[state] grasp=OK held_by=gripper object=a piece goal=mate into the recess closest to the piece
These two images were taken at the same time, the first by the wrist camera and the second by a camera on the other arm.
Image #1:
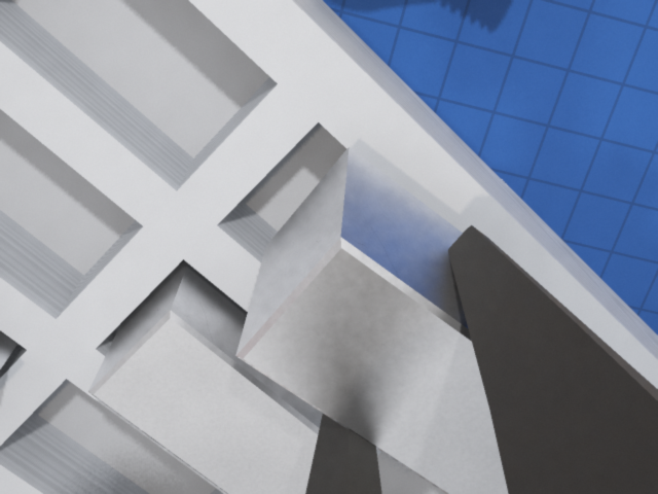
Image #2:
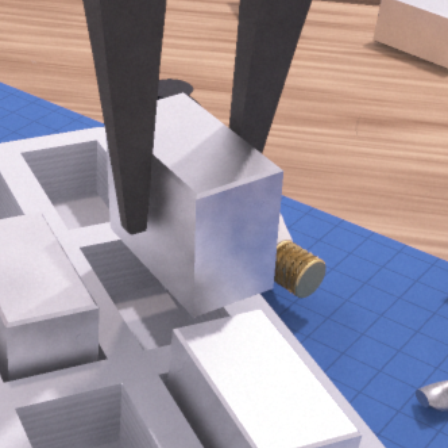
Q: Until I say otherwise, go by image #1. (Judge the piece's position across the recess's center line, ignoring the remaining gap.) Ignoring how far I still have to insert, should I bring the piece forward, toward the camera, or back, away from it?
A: I should bring it back.
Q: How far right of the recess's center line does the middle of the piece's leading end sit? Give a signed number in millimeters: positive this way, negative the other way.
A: 9.7
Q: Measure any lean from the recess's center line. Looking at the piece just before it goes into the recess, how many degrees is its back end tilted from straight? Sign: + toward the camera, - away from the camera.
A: -2°
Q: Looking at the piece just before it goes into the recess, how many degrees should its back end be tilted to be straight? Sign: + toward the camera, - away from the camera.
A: +2°
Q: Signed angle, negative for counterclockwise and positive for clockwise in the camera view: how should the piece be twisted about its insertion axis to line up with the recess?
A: 6°
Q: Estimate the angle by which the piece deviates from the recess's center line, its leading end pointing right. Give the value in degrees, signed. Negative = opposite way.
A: 3
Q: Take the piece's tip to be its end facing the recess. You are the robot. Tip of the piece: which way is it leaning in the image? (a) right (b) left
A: a
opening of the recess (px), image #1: (362, 261)
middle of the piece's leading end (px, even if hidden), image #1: (408, 270)
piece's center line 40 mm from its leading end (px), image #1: (416, 383)
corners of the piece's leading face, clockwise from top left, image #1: (350, 151), (542, 297), (460, 374), (273, 243)
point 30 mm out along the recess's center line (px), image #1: (368, 326)
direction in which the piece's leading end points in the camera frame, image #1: [0.05, -0.45, 0.89]
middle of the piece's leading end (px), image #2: (187, 259)
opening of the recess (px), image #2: (155, 286)
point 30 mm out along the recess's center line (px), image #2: (160, 206)
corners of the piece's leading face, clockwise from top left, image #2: (114, 231), (182, 209), (268, 290), (194, 317)
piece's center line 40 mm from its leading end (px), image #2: (189, 147)
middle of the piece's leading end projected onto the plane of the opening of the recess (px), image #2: (185, 288)
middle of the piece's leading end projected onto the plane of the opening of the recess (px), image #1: (404, 248)
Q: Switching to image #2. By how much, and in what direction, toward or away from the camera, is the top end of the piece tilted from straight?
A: 2° toward the camera
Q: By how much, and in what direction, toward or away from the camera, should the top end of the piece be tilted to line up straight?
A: 2° away from the camera
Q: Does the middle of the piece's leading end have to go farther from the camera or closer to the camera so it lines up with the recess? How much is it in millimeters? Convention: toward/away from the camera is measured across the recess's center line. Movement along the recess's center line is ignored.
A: farther, 0.2 mm
